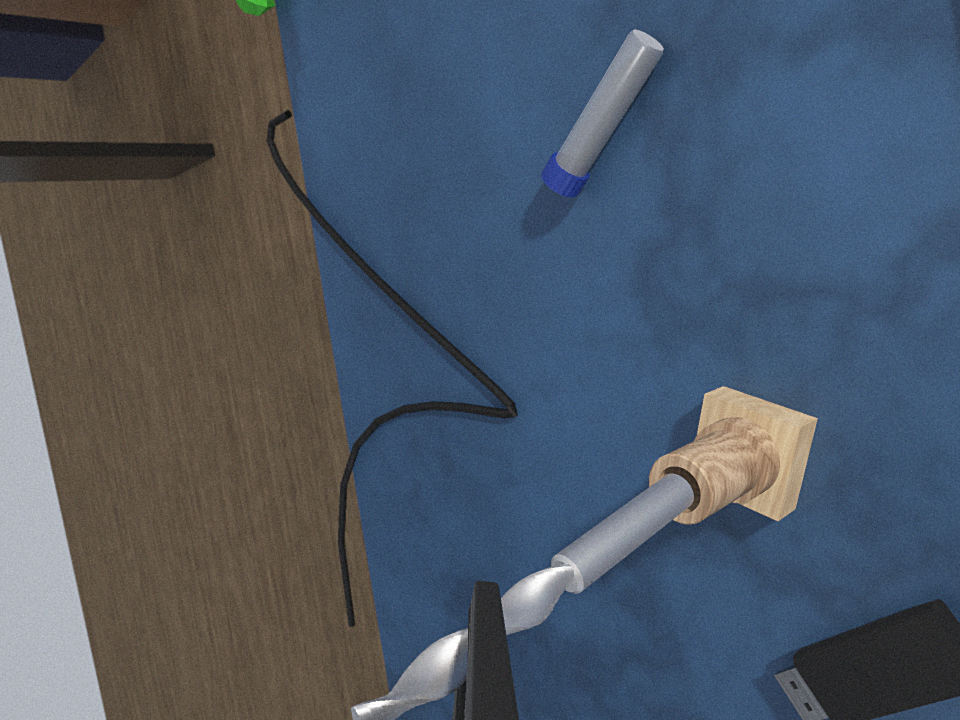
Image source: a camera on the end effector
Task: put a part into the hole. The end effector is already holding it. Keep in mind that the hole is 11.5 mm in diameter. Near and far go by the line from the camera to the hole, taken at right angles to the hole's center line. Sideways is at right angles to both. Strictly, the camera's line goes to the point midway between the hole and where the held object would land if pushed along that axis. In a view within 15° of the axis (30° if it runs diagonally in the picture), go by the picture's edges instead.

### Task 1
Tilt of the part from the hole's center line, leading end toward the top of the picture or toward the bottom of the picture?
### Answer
Up
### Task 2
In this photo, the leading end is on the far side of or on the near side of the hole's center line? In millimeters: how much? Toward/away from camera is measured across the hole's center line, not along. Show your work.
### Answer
Leading end at (679, 489), hole at (678, 489)
Gap along the axis ≈ 2.8 mm
Pushed straight in, it lands at (686, 485)
Its miss has a component of 8.3 px to the near side
Scale that way ≈ 3.41 px/mm
Offset = 8.3 / 3.41 = 2.4 mm
Final answer: Near side, 2.4 mm
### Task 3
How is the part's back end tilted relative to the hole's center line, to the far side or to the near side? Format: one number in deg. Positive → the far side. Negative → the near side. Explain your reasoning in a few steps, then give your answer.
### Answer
If it were straight, the part would be seen about 38° from end-on
It's seen about 46° from end-on
Its back end leans 46 - 38 = 8° to the far side, so its leading end points to the near side
Final answer: 8
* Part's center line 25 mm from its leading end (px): (611, 540)
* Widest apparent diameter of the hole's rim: 50 px
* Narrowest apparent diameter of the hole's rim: 38 px
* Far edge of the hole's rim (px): (662, 498)
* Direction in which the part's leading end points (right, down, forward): [0.73, -0.34, 0.59]
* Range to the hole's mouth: 18.4 cm
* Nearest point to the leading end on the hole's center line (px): (672, 493)
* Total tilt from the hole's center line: 10°
